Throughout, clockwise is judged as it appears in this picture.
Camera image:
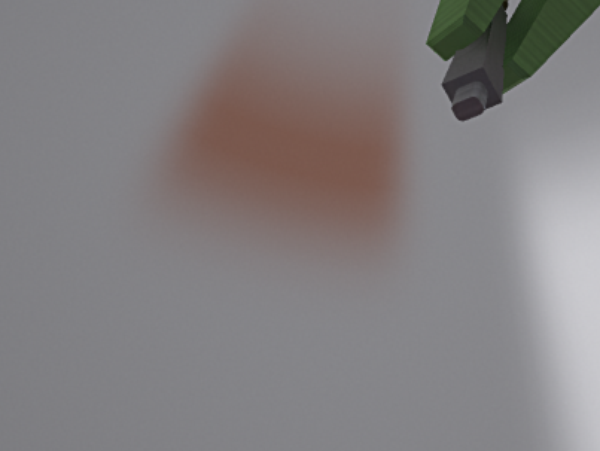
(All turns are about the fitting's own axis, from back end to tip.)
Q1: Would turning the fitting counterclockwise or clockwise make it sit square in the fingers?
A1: Counterclockwise

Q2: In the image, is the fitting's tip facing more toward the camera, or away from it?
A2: Toward
